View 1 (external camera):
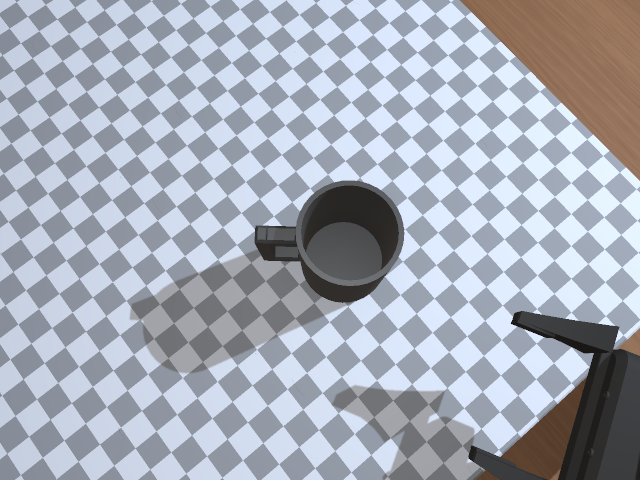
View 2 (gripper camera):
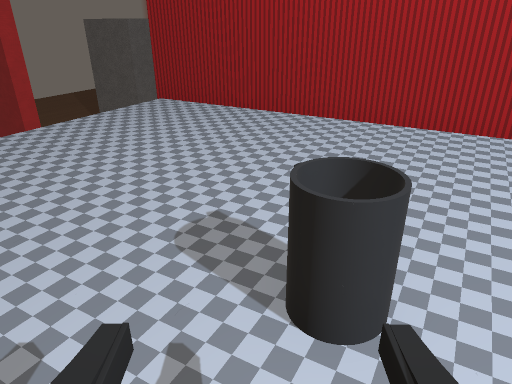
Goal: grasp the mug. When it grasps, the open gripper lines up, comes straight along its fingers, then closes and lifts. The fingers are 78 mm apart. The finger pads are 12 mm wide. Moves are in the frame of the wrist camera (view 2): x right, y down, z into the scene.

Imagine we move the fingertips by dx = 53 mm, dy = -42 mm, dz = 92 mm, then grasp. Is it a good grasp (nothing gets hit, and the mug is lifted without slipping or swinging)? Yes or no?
Yes

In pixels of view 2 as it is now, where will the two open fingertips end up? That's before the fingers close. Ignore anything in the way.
(281, 197) and (420, 196)

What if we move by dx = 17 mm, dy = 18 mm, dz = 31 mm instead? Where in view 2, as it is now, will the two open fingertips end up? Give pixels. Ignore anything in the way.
(201, 350) and (397, 351)

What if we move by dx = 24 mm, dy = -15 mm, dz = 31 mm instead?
(217, 267) and (415, 267)

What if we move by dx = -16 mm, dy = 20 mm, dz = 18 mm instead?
(105, 372) and (320, 373)

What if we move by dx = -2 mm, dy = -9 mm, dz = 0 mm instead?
(125, 306) and (373, 307)
